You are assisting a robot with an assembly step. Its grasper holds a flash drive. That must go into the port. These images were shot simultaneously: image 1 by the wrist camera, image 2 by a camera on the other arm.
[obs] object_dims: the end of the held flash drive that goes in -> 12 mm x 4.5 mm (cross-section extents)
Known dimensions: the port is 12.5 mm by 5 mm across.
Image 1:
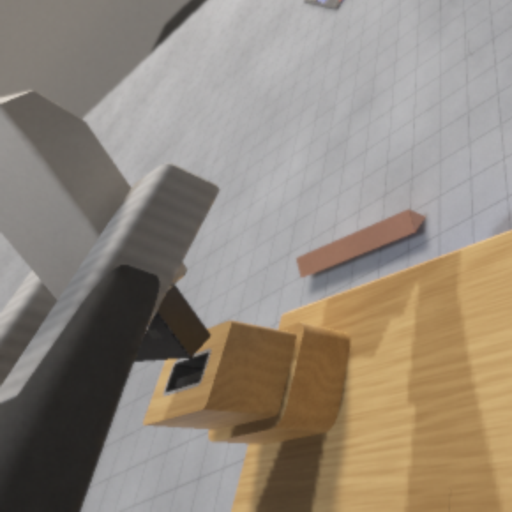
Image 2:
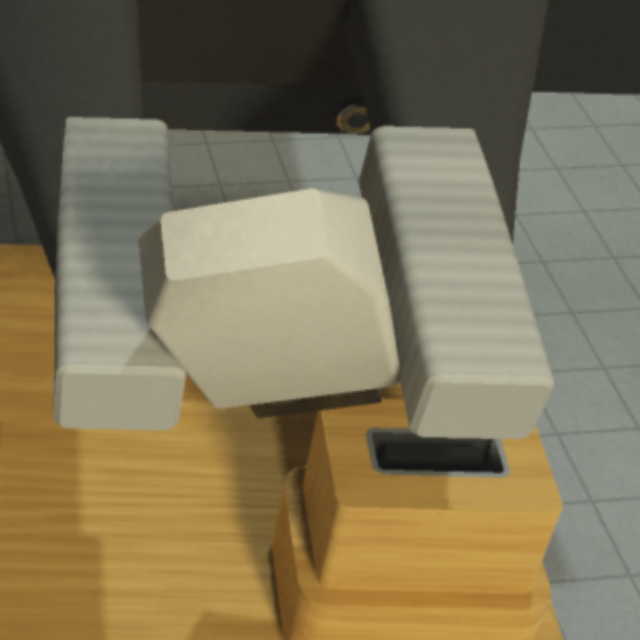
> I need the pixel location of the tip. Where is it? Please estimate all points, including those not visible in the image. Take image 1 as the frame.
[173, 349]
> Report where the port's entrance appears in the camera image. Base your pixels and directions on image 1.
[187, 372]
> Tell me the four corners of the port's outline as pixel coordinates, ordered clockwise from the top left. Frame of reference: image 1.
[174, 363], [210, 351], [200, 382], [164, 393]
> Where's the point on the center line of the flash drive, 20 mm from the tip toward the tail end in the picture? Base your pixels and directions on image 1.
[100, 252]
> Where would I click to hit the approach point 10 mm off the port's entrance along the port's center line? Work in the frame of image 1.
[125, 364]
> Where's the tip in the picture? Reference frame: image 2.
[315, 388]
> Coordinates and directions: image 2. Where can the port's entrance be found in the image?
[437, 452]
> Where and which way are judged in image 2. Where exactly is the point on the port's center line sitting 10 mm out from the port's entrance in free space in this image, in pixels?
[457, 382]
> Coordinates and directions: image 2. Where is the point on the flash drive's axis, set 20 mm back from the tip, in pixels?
[289, 333]
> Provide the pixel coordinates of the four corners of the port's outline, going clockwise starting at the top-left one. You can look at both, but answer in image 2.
[370, 431], [493, 435], [505, 473], [378, 470]
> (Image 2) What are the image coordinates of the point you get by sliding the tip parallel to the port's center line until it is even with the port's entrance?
[303, 450]
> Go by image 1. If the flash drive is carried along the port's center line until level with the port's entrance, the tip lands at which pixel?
[227, 357]
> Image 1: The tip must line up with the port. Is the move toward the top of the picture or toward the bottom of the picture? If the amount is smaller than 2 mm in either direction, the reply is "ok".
Down
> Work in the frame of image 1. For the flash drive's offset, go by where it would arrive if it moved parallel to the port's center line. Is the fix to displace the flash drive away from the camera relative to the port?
Yes
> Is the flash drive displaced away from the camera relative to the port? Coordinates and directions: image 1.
No
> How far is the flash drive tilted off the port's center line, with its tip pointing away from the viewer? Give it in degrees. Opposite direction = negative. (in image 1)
+12
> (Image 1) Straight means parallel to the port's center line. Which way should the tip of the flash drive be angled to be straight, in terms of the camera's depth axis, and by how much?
Toward the camera, 12°
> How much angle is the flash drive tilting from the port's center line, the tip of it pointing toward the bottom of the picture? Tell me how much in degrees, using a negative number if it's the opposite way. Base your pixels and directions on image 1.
+33
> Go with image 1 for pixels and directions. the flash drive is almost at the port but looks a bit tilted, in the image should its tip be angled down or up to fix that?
its tip should be angled up.
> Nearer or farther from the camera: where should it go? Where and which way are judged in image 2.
farther
